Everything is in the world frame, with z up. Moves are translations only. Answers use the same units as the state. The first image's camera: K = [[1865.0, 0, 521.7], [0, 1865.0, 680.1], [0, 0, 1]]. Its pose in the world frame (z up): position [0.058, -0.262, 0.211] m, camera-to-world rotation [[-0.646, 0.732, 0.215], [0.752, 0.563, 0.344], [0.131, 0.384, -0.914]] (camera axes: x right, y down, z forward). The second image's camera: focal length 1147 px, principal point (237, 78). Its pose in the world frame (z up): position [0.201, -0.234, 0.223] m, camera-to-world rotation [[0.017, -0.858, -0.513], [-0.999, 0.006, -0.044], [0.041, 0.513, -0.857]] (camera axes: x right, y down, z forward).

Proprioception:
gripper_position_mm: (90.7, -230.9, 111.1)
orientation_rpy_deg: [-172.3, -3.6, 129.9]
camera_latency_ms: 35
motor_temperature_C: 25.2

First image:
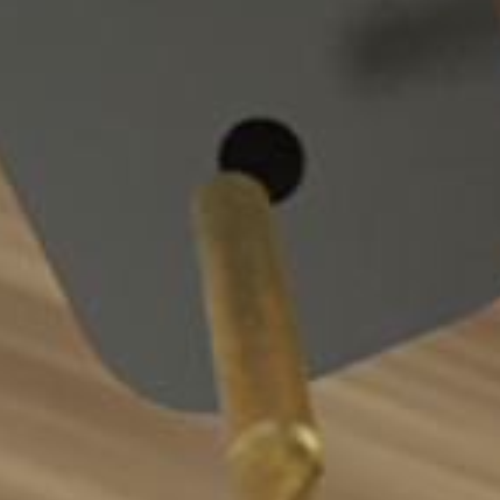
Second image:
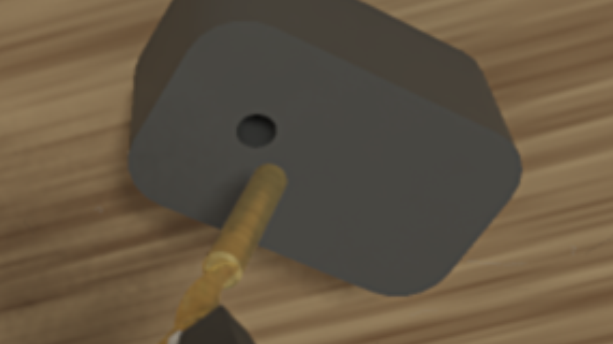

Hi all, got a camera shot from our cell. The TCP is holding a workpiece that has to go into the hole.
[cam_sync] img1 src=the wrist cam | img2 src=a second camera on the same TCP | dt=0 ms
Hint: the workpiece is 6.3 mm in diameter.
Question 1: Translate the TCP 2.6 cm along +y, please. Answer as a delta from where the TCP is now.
(0.0, 26.0, 0.0)
